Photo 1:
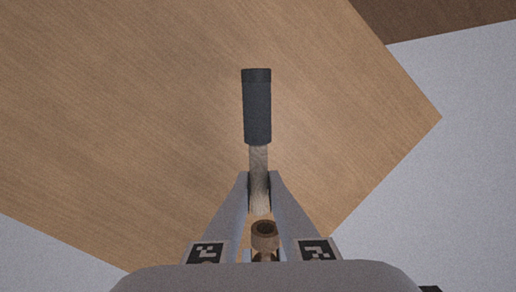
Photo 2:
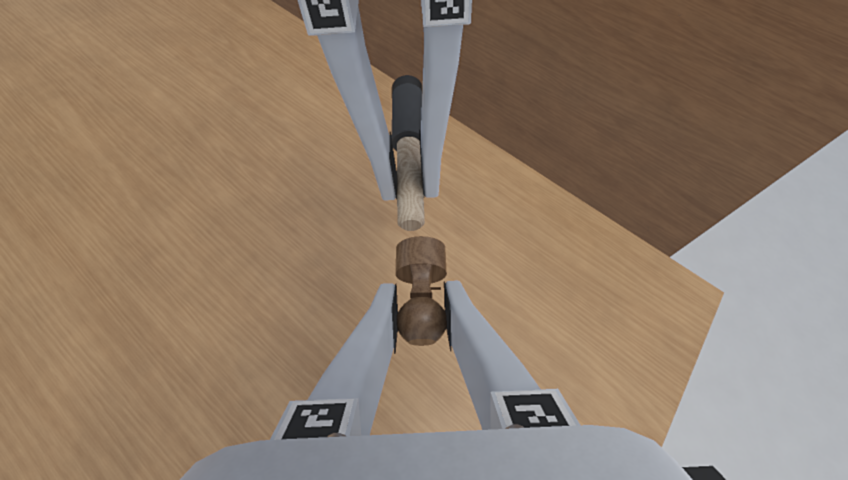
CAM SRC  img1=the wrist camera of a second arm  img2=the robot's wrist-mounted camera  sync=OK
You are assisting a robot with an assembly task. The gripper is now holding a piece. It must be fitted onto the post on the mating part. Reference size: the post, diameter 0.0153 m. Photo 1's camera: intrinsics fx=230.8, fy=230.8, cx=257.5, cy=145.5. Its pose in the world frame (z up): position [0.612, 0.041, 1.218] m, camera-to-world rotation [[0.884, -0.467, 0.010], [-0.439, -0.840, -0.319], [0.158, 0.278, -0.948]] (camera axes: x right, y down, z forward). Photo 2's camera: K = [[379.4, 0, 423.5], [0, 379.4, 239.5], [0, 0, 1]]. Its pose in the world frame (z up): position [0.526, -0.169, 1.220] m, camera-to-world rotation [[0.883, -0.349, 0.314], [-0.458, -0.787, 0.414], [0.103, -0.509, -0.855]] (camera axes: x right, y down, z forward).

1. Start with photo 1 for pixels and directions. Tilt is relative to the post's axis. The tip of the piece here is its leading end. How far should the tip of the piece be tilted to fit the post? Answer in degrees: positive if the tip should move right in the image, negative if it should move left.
-2°
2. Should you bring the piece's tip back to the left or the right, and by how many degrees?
The left, 2°
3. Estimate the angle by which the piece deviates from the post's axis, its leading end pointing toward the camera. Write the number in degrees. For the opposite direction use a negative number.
2
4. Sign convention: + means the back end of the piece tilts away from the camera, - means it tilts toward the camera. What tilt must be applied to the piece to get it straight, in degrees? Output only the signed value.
-2
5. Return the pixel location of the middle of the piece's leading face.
[265, 228]
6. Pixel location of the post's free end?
[259, 212]
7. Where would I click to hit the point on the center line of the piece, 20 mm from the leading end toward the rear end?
[265, 246]
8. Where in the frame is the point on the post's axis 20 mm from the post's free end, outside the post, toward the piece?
[260, 232]
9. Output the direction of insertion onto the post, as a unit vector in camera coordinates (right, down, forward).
[-0.02, -0.96, -0.26]
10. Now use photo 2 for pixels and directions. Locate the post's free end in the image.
[411, 225]
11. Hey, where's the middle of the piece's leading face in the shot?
[420, 248]
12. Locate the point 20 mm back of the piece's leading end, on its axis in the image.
[421, 283]
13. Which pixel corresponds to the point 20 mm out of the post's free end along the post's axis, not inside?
[412, 257]
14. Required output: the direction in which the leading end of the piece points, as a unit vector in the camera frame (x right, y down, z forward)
[-0.02, -0.87, 0.49]
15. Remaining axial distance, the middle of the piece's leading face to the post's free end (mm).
15.2 mm
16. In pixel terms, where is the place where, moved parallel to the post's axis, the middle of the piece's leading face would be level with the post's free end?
[419, 224]
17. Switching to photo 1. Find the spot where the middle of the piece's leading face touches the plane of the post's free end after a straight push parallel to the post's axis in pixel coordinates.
[265, 212]
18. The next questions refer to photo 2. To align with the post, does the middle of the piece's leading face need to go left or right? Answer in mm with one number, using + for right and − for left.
-4.8
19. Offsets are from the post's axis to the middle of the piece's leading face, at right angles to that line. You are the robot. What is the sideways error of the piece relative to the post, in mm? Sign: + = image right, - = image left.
+4.8 mm
